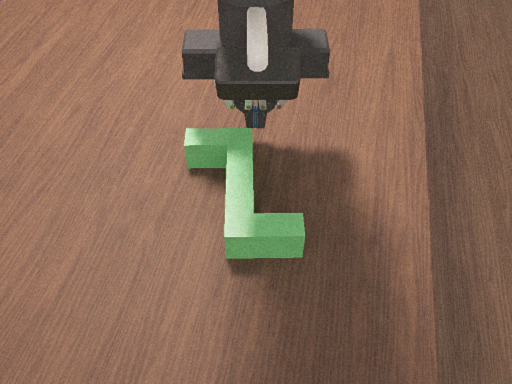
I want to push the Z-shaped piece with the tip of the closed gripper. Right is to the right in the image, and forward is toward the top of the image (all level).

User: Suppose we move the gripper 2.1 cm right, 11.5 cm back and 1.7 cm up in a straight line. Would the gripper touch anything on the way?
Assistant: Yes
